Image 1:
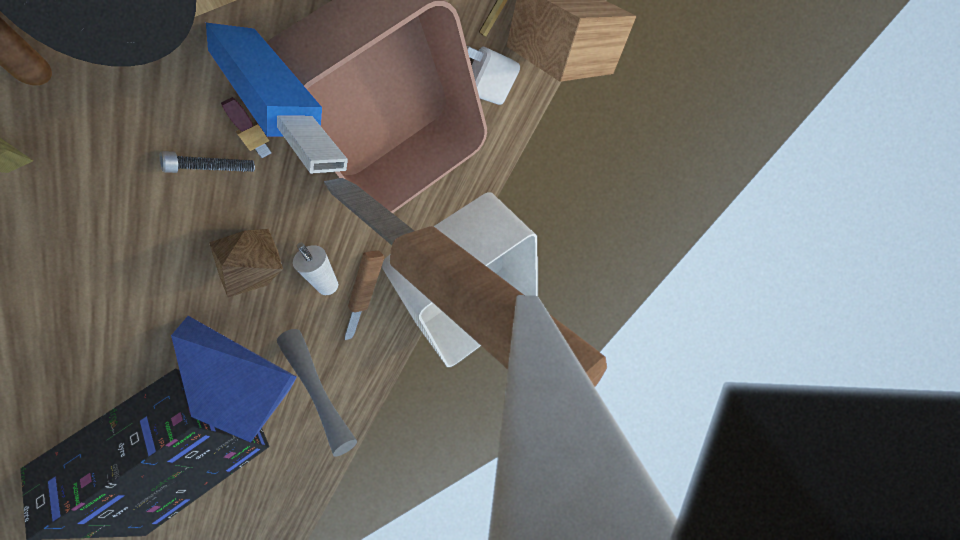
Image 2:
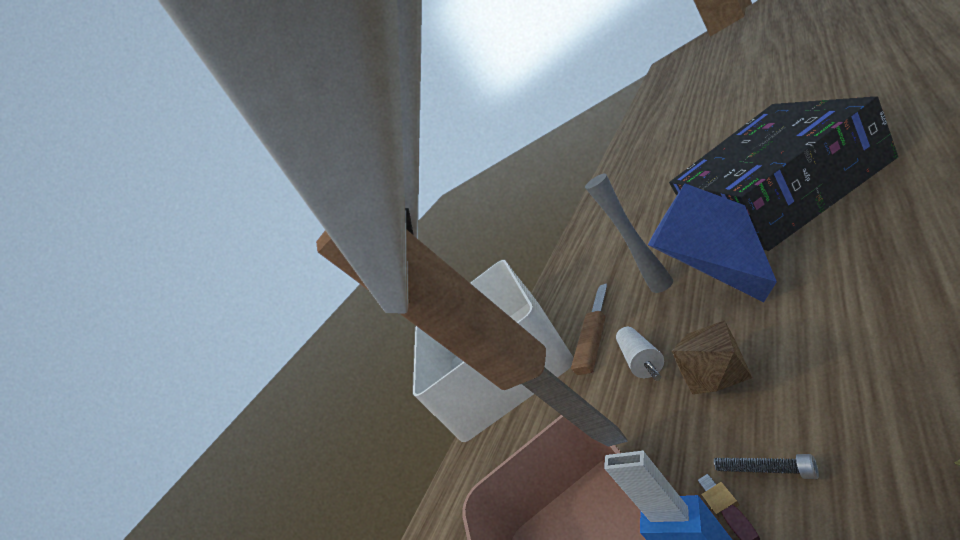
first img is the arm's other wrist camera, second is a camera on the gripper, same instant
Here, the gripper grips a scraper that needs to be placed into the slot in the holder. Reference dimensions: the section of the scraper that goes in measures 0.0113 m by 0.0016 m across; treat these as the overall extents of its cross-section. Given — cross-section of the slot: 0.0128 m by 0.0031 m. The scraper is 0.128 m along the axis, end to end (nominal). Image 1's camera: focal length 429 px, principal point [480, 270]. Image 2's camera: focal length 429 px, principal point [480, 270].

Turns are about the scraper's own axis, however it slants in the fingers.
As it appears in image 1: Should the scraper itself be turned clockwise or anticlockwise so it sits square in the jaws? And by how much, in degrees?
Clockwise, 2 degrees
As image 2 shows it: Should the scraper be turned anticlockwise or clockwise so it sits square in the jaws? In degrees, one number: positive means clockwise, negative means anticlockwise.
2
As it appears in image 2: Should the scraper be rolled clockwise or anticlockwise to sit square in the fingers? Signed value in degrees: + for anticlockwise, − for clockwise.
-2
